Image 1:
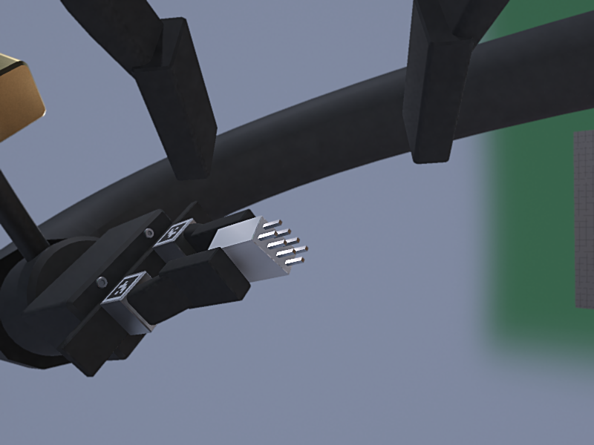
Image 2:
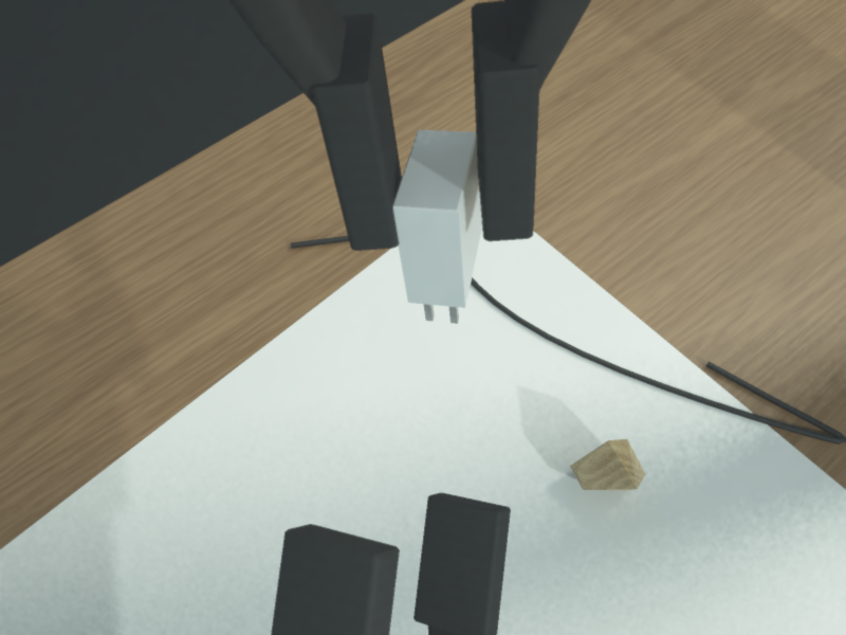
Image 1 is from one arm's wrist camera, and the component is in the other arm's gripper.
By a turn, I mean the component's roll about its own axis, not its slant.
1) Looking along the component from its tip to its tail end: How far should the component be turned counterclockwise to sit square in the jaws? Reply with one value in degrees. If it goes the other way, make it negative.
-11
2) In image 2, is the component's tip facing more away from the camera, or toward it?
Away
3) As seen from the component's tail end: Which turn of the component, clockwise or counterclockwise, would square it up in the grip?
Counterclockwise
